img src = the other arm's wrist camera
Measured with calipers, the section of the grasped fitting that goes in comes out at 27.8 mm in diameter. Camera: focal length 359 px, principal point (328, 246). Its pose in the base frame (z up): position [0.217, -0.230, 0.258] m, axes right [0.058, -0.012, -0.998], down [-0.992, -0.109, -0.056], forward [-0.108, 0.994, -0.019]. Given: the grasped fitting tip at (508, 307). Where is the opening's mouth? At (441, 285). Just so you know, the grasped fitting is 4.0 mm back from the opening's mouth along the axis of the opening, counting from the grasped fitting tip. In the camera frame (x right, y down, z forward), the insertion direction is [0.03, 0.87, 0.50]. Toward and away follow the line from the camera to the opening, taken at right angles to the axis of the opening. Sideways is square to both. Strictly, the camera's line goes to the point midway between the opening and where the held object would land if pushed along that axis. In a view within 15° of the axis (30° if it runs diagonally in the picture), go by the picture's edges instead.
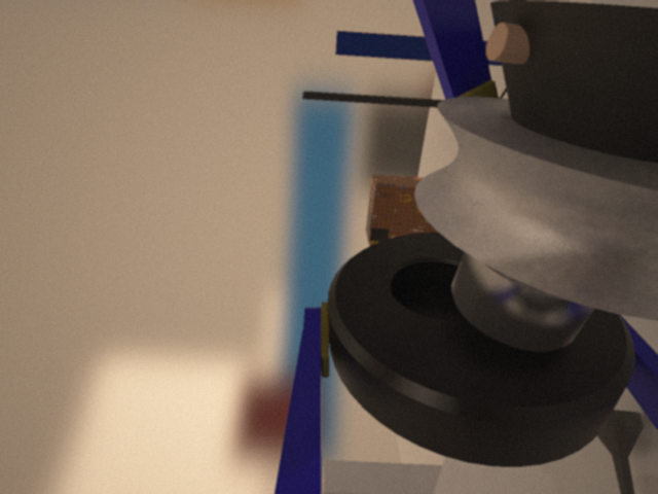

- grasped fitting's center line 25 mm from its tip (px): (556, 215)
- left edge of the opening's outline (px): (392, 274)
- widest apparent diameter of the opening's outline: 105 px
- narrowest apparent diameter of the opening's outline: 57 px
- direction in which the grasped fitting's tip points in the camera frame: [-0.11, 0.83, 0.55]
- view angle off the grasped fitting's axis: 56°
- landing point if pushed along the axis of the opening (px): (505, 320)
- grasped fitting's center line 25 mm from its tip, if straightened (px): (535, 211)

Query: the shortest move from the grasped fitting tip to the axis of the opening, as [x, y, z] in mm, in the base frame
[5.1, 14.1, 11.6]

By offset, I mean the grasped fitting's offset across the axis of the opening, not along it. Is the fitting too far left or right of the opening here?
right

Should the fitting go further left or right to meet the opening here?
left

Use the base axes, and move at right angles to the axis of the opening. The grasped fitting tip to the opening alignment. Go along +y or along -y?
+y

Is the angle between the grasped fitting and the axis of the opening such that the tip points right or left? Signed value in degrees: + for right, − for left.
-9

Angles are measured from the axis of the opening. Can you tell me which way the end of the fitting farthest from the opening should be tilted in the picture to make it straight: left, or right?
Left

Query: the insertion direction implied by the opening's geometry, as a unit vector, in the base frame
[-0.91, 0.40, -0.09]

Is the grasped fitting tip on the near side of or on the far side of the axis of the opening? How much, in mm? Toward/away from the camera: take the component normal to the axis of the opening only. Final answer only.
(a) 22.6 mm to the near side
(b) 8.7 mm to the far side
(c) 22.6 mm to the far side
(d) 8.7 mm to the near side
d

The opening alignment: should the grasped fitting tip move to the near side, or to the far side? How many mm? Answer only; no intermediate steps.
8.7 mm to the far side

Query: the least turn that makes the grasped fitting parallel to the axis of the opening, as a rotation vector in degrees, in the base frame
[-4, -7, 3]
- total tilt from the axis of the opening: 9°
